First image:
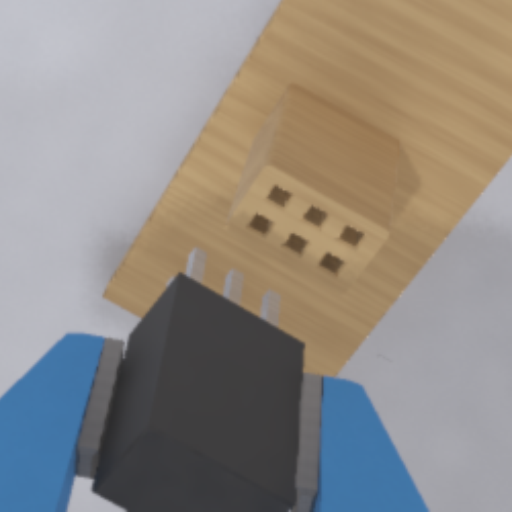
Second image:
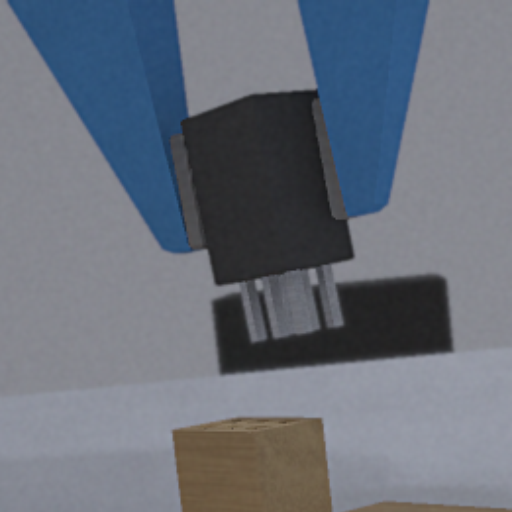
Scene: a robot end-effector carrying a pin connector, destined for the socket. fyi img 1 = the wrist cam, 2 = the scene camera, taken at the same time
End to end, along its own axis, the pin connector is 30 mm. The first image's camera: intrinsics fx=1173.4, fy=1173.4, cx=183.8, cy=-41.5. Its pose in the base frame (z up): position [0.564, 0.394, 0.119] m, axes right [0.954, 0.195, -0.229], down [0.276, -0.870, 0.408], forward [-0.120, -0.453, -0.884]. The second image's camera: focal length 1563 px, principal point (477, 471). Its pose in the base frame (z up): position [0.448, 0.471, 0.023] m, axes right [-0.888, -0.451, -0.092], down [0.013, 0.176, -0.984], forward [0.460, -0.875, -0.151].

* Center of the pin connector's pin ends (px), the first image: (223, 289)
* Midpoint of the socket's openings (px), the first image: (305, 231)
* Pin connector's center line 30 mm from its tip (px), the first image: (191, 500)
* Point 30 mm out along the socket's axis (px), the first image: (264, 412)
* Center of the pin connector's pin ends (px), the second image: (297, 333)
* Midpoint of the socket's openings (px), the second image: (246, 423)
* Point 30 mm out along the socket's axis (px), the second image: (220, 196)
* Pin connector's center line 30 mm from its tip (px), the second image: (249, 104)
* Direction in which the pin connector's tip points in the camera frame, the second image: [0.19, 0.97, 0.12]
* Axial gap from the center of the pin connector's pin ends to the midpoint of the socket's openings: 11.3 mm
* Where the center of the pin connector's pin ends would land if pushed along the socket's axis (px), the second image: (306, 419)
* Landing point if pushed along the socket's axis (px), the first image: (241, 230)
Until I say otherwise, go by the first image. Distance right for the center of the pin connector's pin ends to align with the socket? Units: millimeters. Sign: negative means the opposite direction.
7.7
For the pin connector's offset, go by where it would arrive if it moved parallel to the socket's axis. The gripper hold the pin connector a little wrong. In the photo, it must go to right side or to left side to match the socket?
Right side
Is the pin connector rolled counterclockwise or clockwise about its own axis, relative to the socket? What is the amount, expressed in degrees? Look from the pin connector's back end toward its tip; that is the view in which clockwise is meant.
Clockwise, 5°
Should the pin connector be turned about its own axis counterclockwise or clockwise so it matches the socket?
Counterclockwise
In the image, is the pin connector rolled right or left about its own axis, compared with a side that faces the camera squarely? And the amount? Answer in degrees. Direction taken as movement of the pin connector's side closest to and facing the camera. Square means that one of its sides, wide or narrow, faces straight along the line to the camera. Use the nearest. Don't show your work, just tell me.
Right, 25°
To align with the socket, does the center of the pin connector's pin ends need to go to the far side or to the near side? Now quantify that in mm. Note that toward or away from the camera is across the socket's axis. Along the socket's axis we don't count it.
Near side, 2.6 mm
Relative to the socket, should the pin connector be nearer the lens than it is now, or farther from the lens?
Nearer
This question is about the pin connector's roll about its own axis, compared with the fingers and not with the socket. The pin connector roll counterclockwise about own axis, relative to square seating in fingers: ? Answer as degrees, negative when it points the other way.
-25
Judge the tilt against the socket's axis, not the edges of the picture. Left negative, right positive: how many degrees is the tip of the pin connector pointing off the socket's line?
-6°
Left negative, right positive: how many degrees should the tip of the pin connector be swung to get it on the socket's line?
6°
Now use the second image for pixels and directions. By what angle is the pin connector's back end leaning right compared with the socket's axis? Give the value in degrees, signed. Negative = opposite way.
-5
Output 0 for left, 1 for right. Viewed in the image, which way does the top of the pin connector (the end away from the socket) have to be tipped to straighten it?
1
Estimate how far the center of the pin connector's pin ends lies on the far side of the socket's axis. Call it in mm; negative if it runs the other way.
-2.1
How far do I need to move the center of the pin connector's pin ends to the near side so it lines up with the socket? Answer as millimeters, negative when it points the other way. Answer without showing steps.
-2.1
